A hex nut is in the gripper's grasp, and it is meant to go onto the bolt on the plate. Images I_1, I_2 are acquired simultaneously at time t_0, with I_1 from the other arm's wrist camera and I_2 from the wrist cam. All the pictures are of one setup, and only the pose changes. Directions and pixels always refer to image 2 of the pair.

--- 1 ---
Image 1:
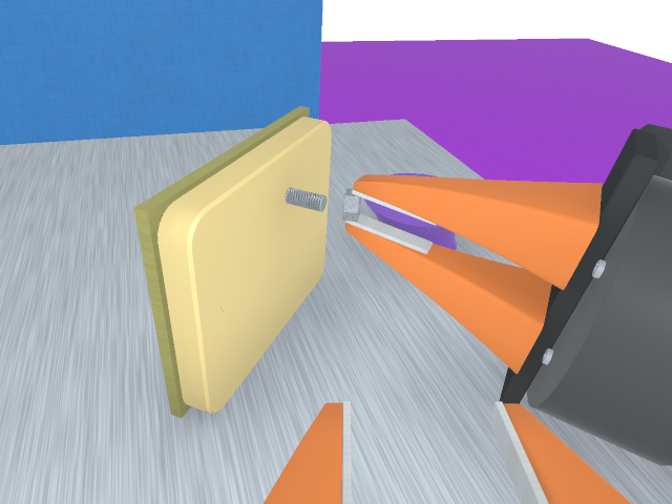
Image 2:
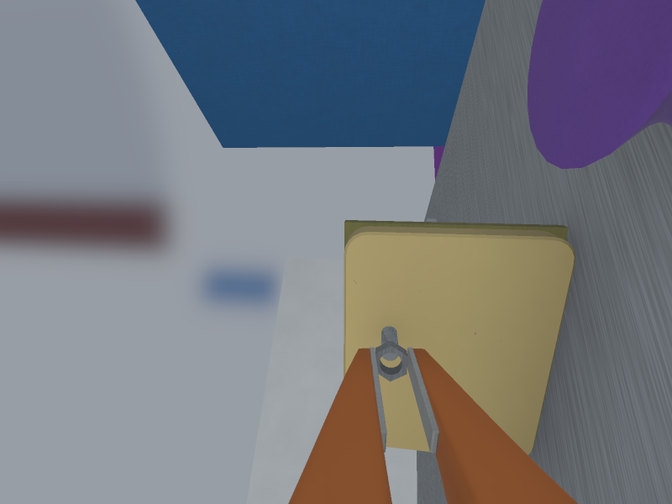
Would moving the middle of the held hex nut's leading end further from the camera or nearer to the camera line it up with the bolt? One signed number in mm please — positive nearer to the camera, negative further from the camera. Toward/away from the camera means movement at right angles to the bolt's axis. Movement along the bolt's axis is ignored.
-3
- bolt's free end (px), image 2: (389, 353)
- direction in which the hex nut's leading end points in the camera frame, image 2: [0.15, -0.07, 0.99]

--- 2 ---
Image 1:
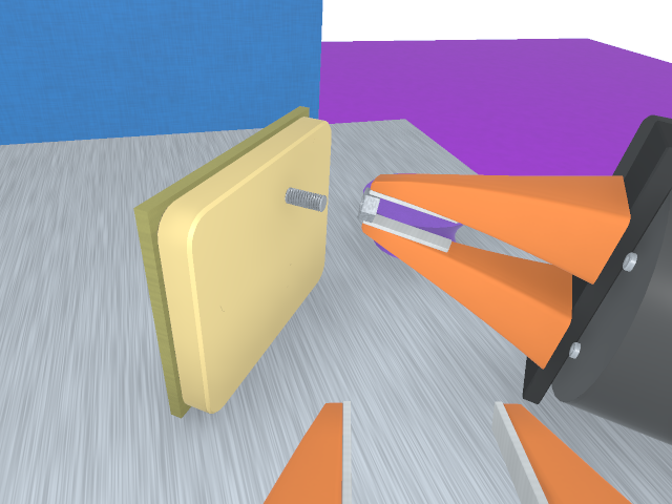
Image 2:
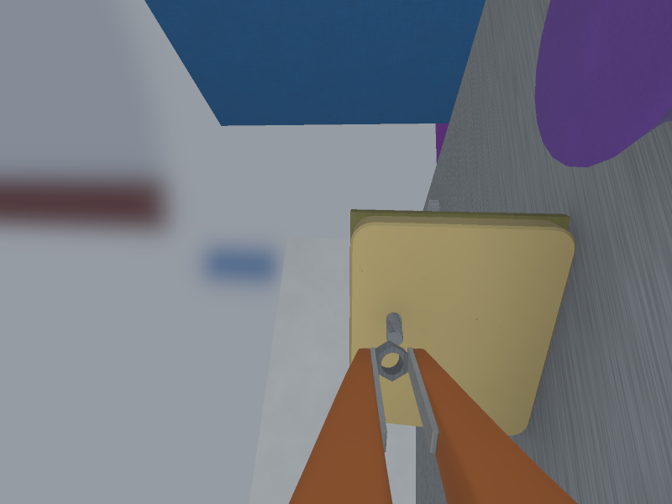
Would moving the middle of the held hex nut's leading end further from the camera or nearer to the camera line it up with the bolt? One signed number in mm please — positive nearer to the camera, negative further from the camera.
-2
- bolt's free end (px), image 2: (394, 339)
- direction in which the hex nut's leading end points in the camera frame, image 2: [-0.07, -0.08, 0.99]
